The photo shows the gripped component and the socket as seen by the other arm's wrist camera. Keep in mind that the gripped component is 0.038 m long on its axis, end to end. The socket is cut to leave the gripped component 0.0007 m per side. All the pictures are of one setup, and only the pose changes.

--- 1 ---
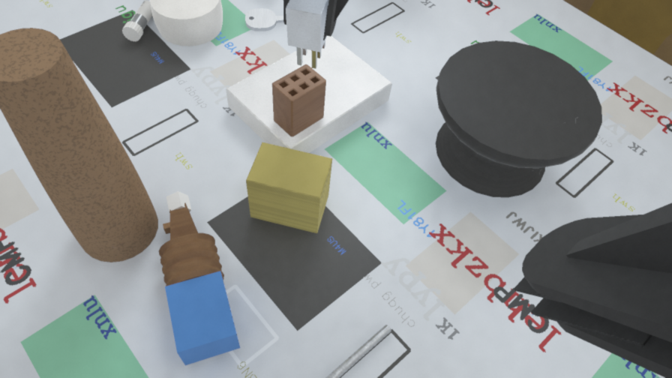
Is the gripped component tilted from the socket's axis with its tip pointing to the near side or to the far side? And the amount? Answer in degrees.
far side, 2°
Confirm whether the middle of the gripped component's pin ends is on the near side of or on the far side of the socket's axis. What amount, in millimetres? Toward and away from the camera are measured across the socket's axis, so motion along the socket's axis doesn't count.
far side, 4.8 mm
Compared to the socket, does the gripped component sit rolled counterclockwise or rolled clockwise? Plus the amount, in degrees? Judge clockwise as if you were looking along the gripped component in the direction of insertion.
counterclockwise, 32°
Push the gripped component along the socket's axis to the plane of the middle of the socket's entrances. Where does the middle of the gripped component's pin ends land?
(310, 76)
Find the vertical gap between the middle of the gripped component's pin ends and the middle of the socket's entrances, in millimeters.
15.1 mm

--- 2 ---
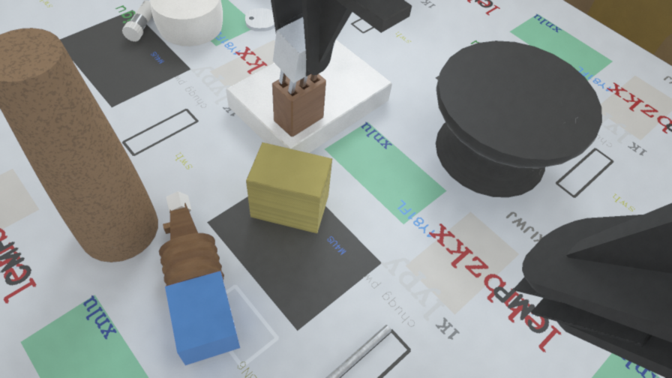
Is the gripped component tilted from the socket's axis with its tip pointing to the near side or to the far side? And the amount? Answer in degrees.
far side, 8°
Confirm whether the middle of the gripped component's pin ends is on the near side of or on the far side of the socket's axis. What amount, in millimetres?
near side, 1.7 mm
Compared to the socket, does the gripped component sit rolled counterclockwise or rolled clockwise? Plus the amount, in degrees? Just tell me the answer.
0°
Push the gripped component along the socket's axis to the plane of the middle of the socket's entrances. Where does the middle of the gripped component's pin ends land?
(297, 83)
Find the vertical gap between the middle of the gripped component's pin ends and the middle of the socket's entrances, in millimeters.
2.6 mm

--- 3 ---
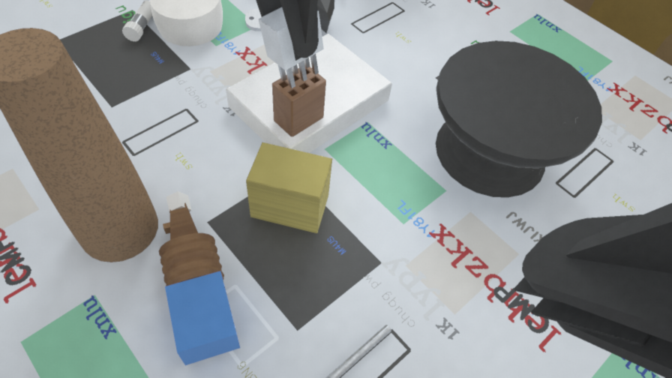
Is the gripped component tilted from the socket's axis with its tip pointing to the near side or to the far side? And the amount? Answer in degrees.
near side, 6°
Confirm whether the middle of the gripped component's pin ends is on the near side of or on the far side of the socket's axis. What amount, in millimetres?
far side, 0.2 mm
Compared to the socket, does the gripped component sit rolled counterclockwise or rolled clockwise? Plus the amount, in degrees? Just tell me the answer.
clockwise, 4°
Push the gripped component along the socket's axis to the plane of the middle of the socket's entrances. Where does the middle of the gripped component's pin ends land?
(299, 81)
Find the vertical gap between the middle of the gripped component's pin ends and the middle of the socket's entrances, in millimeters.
3.9 mm

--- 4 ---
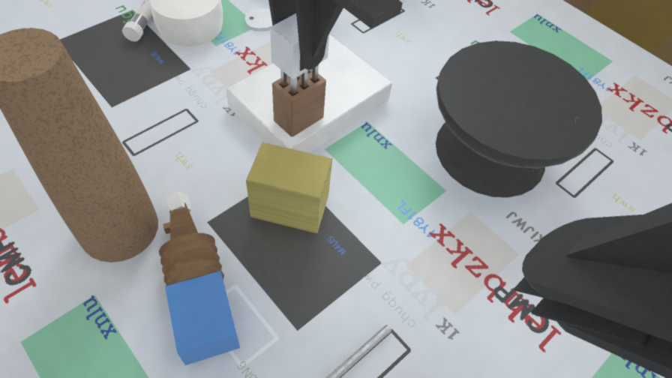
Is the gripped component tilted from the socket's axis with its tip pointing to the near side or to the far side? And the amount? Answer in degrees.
0°
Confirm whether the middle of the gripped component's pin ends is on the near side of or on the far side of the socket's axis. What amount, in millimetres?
far side, 0.1 mm
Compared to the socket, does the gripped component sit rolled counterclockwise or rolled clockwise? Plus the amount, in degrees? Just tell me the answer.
counterclockwise, 2°
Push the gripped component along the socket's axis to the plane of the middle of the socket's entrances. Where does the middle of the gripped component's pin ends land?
(299, 81)
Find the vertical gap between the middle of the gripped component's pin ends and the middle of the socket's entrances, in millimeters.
0.2 mm

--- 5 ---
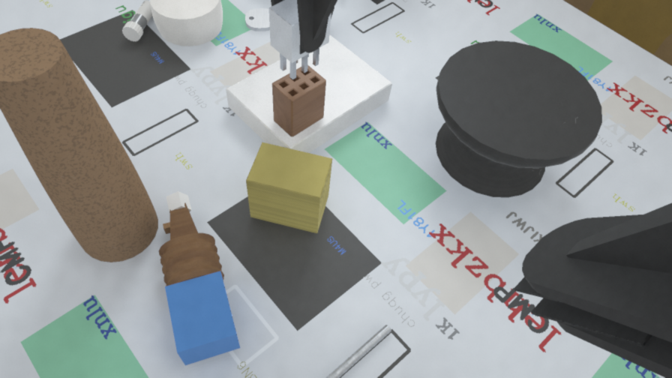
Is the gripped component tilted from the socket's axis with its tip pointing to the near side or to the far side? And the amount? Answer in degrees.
0°
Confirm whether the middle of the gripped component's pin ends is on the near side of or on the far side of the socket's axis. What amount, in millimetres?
0.0 mm
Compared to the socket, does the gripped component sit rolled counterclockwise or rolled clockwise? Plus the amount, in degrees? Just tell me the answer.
0°
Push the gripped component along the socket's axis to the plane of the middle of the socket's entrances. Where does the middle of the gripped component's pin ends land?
(299, 81)
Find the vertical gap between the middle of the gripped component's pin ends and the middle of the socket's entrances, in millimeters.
11.0 mm
